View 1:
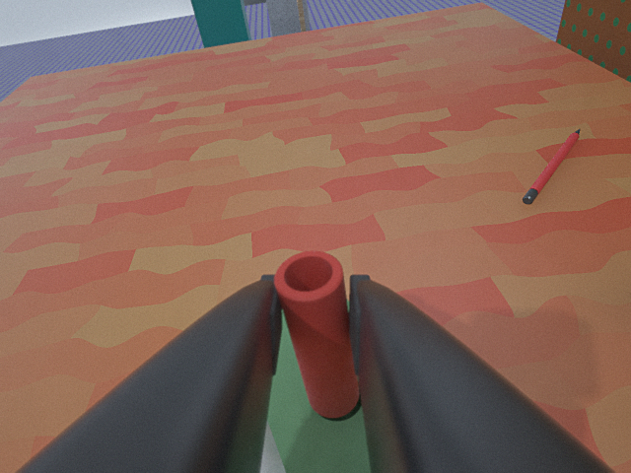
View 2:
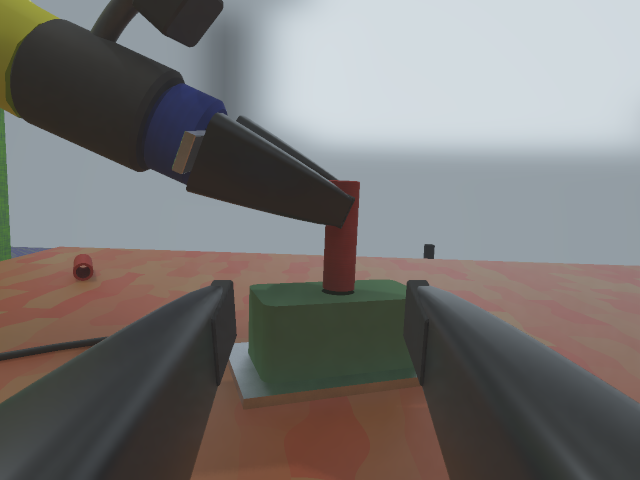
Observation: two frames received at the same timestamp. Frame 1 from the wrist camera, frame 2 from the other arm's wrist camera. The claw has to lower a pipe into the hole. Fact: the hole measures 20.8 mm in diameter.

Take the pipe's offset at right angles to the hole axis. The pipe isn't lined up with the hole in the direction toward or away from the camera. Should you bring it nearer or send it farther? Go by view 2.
Nearer
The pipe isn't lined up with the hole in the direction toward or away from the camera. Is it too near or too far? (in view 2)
Too far
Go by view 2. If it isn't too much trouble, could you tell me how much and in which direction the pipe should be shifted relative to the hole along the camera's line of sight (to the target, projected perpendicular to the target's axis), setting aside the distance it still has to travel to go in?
1.3 mm toward the camera
